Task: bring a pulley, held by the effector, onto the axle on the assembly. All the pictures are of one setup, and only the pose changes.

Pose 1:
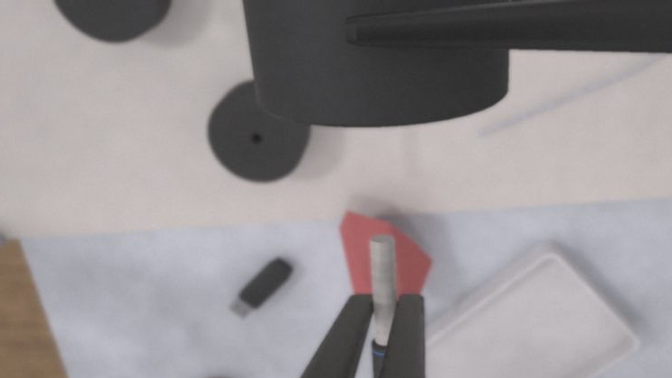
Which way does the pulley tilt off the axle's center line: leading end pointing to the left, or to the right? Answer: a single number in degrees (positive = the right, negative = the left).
1
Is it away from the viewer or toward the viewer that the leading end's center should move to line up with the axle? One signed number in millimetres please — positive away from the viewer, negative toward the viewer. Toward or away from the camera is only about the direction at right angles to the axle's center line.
0.2
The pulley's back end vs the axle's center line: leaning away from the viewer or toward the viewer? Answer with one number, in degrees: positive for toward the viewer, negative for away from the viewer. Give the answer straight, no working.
5
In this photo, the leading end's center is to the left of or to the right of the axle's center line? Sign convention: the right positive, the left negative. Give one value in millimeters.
1.7
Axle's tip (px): (382,238)

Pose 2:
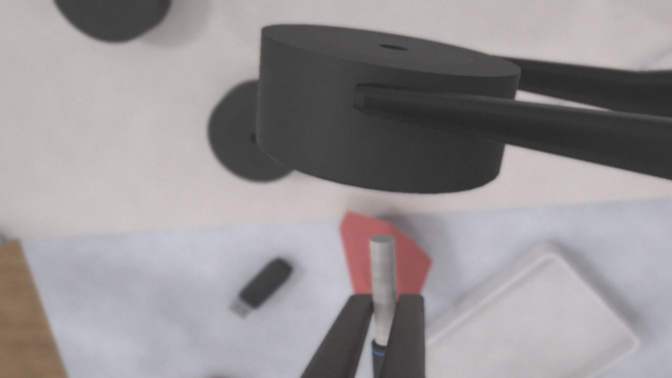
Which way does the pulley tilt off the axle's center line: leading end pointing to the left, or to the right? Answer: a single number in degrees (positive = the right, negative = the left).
-10
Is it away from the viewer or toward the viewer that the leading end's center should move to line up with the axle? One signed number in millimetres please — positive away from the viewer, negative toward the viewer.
1.4
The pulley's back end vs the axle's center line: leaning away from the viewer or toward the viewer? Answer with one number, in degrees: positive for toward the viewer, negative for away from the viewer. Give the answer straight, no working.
3
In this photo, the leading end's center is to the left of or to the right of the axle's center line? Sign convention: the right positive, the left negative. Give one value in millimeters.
0.4
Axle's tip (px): (382,238)

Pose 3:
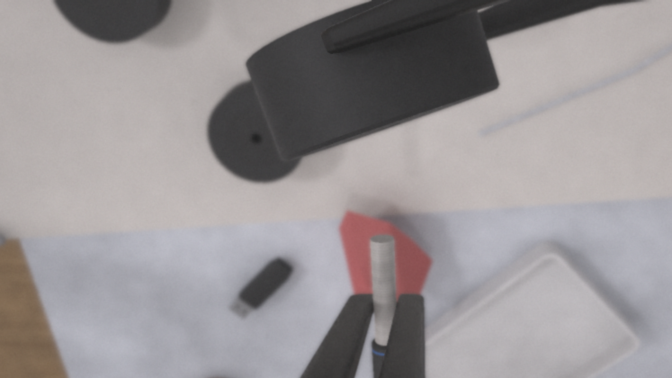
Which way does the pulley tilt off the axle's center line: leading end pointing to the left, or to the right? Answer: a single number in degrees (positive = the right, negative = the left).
17
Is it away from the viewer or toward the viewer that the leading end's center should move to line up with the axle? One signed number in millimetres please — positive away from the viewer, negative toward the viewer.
-8.4
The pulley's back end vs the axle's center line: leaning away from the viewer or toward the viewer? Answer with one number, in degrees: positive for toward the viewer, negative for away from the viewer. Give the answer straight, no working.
-12
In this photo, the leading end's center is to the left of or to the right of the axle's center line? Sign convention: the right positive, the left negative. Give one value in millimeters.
3.1
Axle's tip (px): (382,238)

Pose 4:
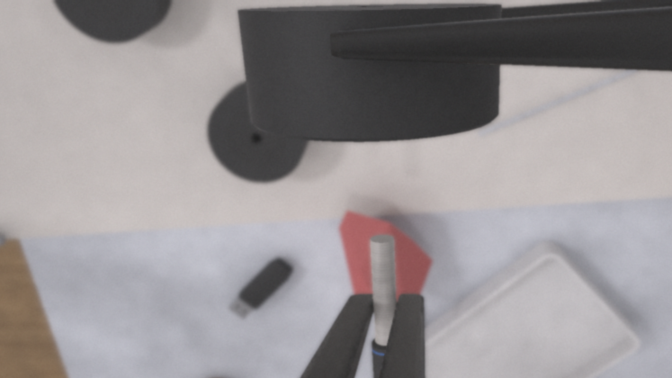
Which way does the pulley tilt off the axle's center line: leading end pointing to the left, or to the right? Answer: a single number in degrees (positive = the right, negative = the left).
0
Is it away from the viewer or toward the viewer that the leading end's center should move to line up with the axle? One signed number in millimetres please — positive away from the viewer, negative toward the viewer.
0.0
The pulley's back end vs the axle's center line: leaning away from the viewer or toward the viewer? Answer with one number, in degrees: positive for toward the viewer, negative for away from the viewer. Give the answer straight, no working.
0
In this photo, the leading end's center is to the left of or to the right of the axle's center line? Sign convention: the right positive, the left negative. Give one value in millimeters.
0.0
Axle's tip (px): (382,238)

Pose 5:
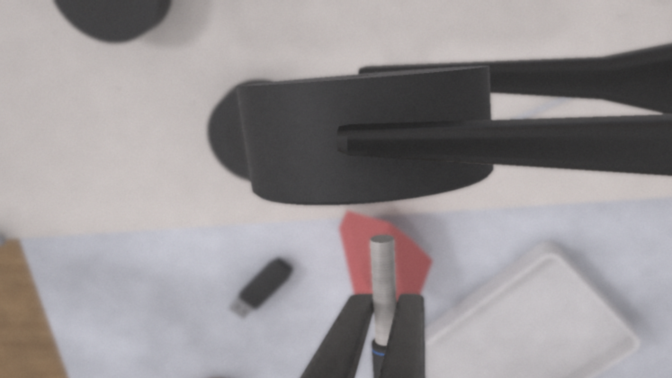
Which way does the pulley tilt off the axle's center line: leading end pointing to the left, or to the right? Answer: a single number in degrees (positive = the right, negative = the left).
3
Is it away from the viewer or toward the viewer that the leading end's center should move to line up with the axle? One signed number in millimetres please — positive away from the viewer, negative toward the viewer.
1.5
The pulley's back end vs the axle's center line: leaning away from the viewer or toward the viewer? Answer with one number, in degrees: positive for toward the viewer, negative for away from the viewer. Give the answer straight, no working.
-5
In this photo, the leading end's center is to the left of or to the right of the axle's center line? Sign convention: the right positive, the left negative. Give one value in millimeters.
-1.1
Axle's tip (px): (382,238)
